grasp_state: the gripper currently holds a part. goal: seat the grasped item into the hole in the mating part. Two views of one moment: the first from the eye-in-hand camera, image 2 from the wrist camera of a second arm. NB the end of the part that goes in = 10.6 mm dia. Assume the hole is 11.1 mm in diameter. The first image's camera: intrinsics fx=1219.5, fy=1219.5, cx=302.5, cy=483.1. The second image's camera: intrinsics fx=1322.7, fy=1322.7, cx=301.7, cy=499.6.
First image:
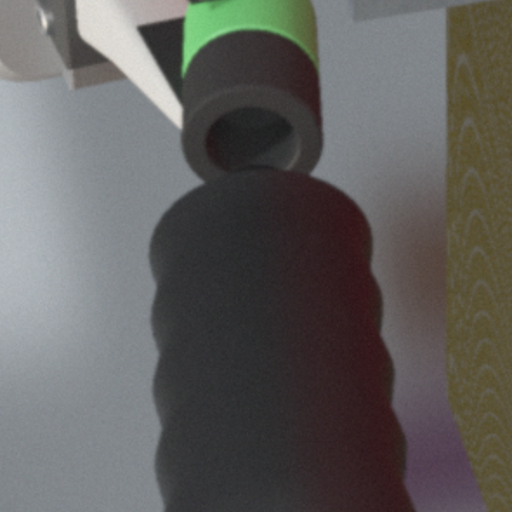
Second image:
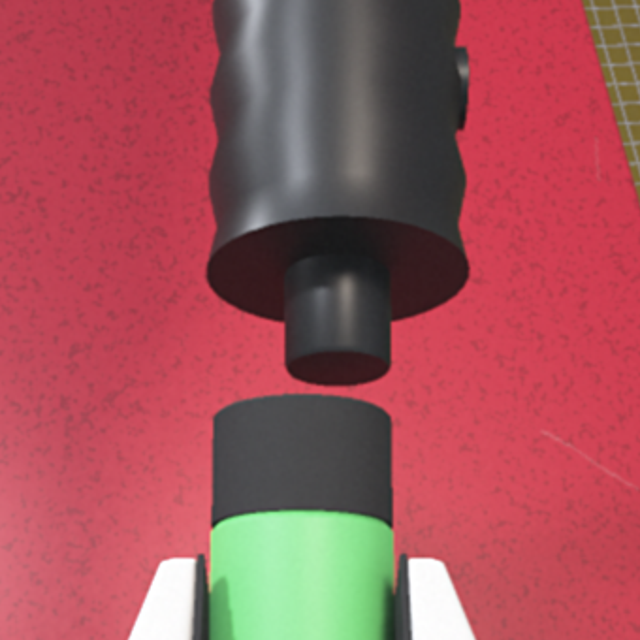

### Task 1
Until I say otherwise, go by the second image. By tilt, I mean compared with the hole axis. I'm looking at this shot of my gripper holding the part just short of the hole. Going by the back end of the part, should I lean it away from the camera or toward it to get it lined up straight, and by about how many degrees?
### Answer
Toward the camera, 3.4°
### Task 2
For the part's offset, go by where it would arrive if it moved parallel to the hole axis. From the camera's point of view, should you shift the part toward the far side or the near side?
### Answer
The near side
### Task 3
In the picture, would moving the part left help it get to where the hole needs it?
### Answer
Yes
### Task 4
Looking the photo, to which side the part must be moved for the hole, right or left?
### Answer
Left
